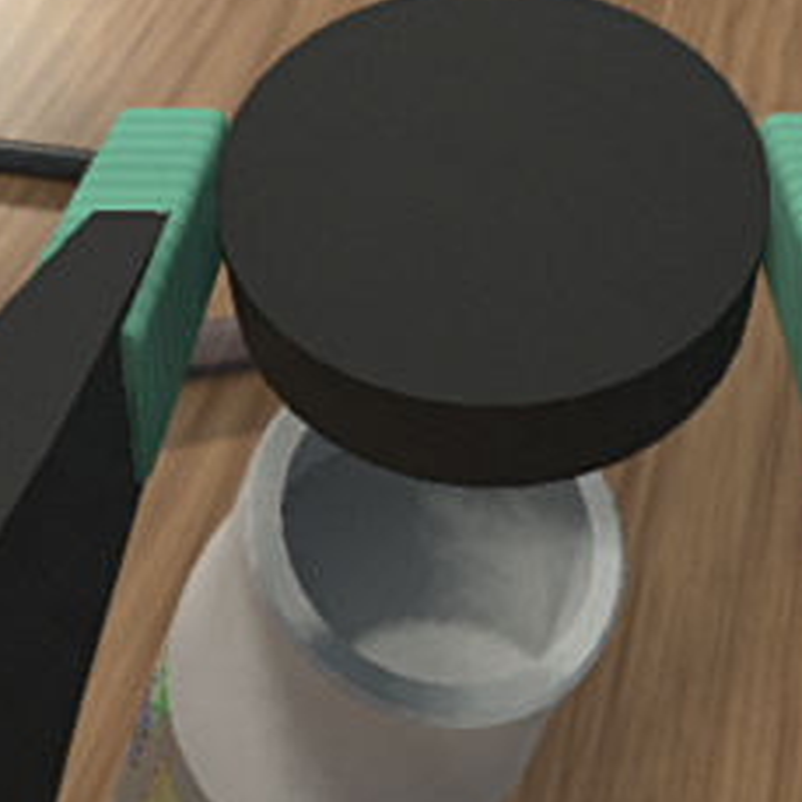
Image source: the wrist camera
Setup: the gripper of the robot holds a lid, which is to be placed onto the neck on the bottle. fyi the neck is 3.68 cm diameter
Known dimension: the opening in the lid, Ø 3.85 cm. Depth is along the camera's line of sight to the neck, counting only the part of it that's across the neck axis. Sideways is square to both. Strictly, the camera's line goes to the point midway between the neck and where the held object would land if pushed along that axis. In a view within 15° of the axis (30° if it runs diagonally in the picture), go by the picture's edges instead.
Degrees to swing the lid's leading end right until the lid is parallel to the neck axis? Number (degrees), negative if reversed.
-16
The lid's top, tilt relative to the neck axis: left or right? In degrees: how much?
16° left
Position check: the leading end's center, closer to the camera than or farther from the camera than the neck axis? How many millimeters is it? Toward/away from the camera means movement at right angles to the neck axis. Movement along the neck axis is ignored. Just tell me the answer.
6 mm farther
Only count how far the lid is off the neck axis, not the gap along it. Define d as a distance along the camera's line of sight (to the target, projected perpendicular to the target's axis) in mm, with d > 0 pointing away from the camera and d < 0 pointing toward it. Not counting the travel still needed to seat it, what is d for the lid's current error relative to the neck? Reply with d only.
6
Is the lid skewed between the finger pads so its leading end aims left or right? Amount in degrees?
0°
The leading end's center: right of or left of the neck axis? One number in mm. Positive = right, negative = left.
-7
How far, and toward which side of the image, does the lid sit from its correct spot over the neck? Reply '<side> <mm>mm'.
left 7mm
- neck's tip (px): (440, 519)
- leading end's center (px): (491, 254)
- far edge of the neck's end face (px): (511, 382)
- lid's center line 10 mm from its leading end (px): (491, 176)
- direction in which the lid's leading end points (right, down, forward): [0.01, 0.73, 0.68]
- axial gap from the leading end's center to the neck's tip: 28 mm
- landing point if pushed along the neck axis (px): (404, 428)
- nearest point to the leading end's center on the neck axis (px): (538, 351)
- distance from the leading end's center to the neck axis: 10 mm
